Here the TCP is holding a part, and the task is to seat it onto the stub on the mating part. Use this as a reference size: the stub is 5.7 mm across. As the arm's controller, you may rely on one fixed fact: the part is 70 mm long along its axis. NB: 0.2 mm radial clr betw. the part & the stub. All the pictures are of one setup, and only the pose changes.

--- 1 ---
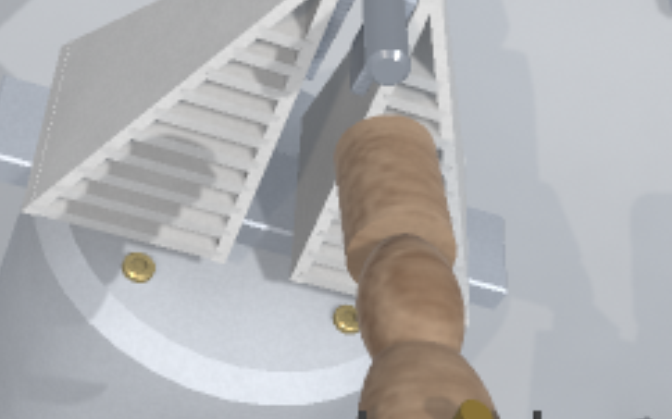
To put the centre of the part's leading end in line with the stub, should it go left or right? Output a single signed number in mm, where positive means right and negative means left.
1.1
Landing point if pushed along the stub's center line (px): [379, 74]

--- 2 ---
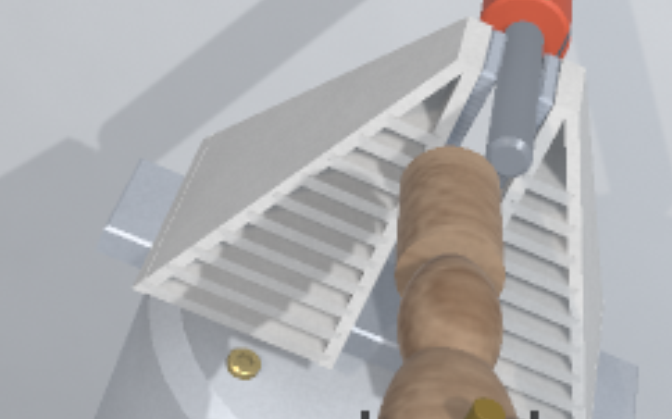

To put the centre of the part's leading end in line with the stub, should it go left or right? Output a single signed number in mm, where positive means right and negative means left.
6.4
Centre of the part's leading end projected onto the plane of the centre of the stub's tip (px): [450, 182]

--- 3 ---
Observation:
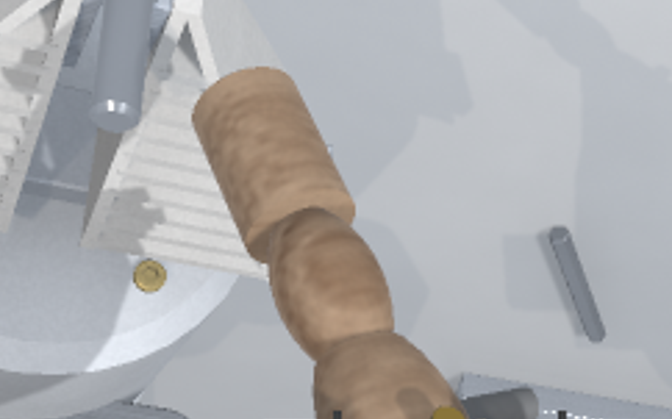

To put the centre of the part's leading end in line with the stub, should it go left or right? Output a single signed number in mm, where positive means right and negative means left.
-13.9
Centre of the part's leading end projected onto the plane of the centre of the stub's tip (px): [245, 87]

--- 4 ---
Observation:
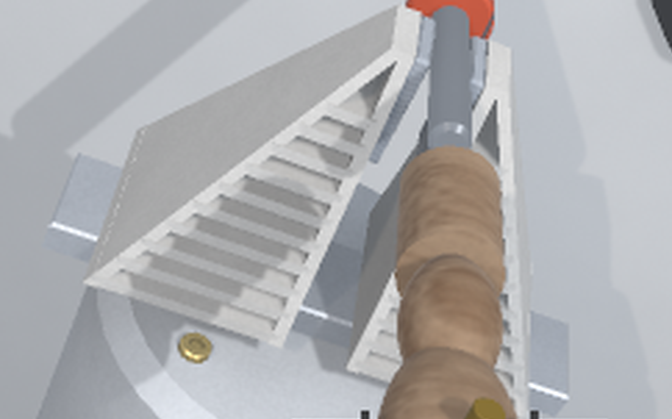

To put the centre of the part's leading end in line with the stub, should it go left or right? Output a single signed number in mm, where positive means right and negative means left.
0.0
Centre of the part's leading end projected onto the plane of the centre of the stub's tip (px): [449, 144]

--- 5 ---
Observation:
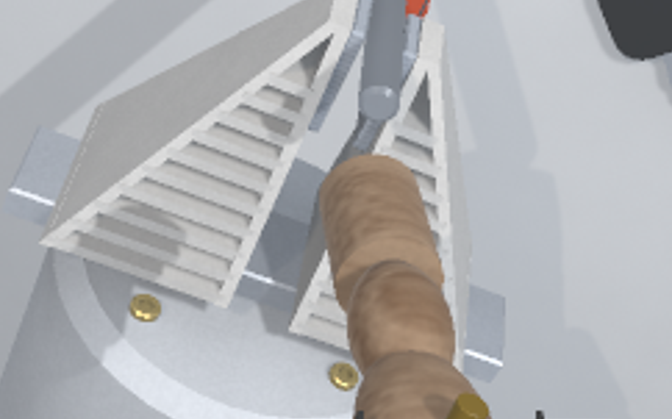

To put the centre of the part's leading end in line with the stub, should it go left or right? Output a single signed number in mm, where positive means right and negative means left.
0.2
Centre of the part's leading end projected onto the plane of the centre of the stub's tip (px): [377, 98]

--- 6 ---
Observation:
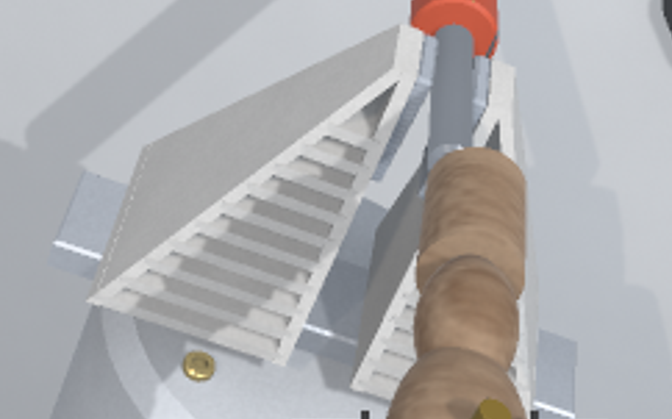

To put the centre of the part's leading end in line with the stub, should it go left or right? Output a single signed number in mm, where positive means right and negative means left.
-3.3
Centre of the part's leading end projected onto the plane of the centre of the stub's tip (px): [476, 156]

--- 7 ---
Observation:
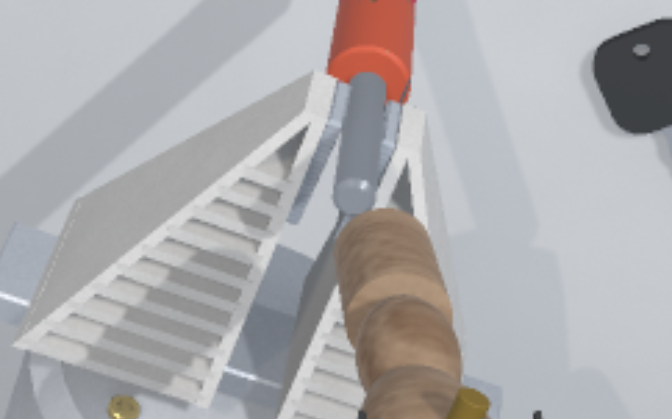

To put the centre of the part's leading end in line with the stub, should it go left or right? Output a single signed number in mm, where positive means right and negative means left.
-4.2
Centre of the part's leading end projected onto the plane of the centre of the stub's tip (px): [386, 203]
